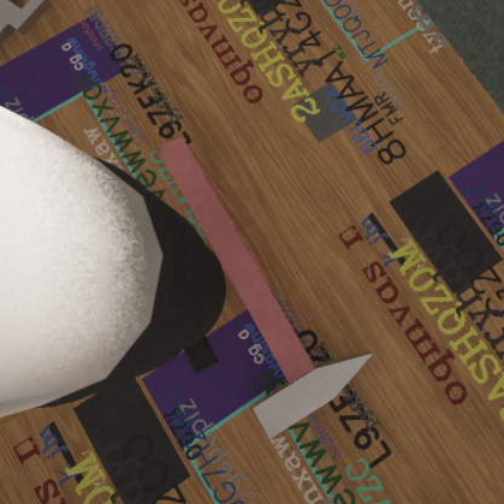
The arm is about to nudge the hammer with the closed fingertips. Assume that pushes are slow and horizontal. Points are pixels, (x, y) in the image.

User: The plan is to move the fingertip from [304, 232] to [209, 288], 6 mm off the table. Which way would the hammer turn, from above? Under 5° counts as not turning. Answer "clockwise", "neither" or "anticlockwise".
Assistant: anticlockwise
